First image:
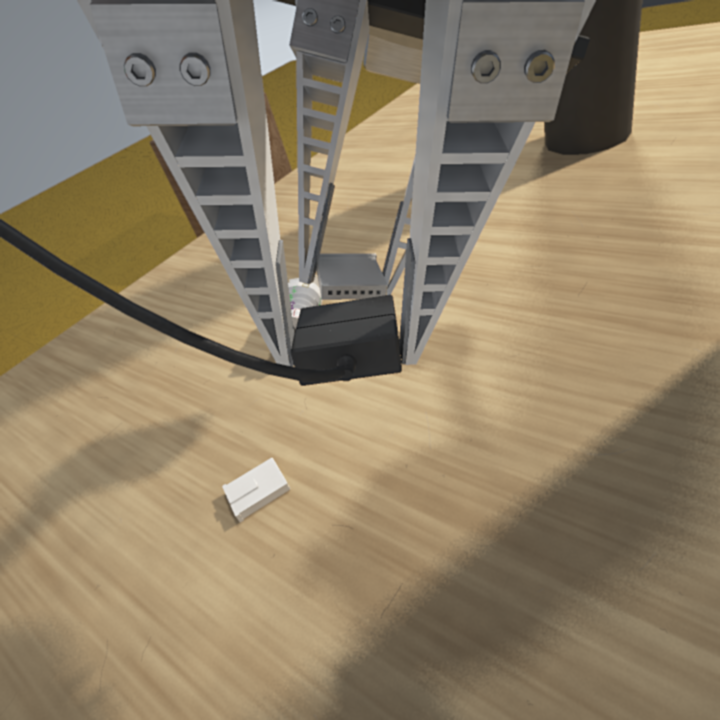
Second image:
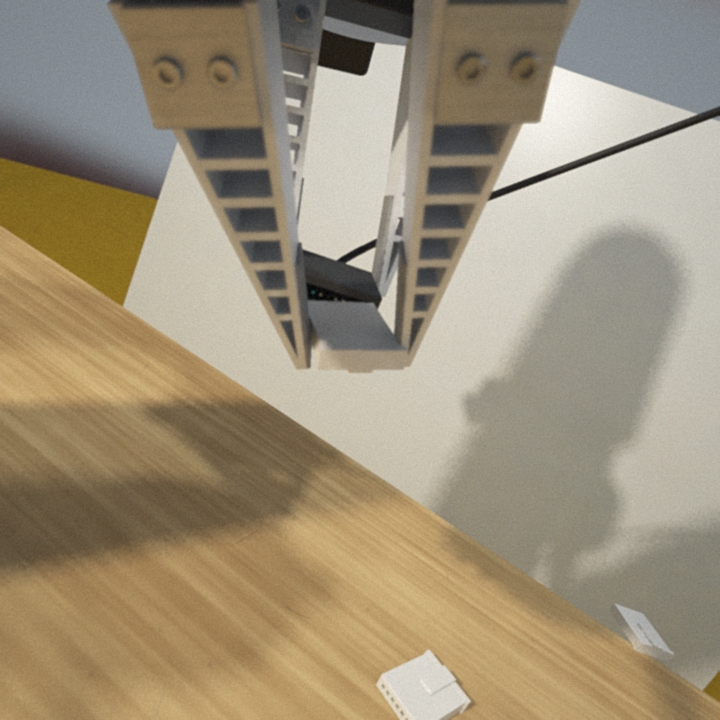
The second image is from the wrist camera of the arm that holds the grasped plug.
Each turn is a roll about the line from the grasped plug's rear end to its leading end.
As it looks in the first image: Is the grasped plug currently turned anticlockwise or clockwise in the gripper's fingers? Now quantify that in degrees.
anticlockwise, 10 degrees
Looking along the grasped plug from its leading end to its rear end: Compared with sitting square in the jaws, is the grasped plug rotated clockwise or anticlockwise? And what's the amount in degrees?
anticlockwise, 10 degrees
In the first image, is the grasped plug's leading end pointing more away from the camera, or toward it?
toward
